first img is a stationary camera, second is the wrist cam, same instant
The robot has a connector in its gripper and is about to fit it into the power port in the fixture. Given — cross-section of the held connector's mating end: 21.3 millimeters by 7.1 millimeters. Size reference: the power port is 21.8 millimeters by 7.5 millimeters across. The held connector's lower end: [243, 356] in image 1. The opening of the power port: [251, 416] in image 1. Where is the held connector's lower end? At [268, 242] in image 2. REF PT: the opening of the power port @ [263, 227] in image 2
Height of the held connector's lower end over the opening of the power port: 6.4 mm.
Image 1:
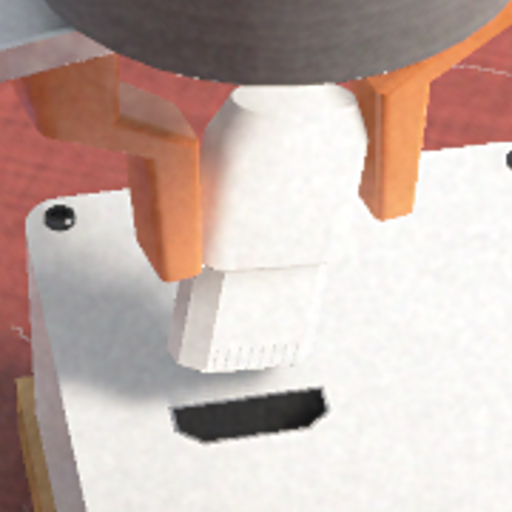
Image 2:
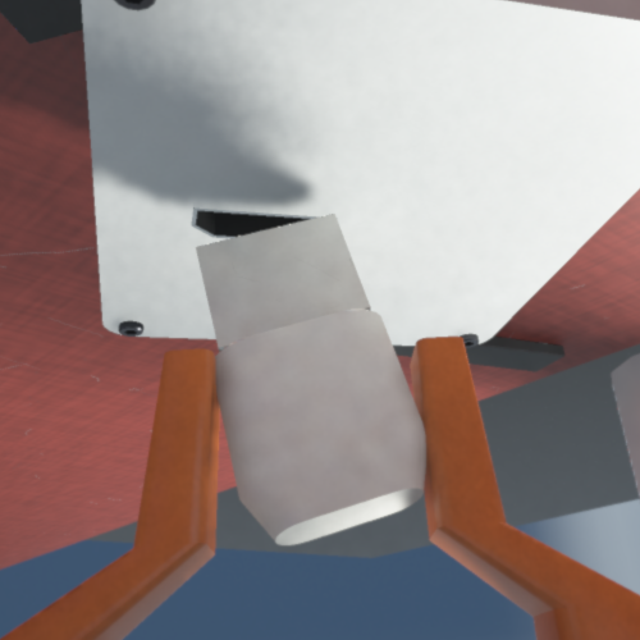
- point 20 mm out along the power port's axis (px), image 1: [251, 314]
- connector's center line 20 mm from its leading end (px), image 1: [266, 237]
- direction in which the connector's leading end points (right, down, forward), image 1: [-0.19, 0.87, 0.46]
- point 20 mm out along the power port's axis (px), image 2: [263, 341]
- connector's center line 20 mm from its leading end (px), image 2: [301, 354]
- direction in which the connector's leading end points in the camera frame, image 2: [-0.30, -0.74, 0.60]
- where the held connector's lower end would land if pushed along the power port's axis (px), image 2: [267, 207]
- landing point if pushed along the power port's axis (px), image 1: [243, 388]
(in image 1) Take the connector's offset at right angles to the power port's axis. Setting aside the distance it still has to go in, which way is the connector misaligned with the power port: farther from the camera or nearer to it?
Farther
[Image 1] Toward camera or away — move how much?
5.9 mm toward the camera.
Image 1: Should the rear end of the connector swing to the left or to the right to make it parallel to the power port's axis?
left
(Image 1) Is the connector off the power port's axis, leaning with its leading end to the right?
no
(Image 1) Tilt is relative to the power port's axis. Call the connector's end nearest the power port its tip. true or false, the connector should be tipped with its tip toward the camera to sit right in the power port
false
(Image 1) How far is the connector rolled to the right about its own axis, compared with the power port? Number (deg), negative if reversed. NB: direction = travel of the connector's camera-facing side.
+12
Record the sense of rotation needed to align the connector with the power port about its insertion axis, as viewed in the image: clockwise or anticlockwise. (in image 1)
clockwise
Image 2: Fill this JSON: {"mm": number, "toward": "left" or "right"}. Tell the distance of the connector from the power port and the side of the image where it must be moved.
{"mm": 0.7, "toward": "left"}
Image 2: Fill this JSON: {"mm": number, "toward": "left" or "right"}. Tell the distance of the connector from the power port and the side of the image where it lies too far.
{"mm": 0.7, "toward": "right"}
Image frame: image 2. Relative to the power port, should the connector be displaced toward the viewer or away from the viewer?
Away from the viewer
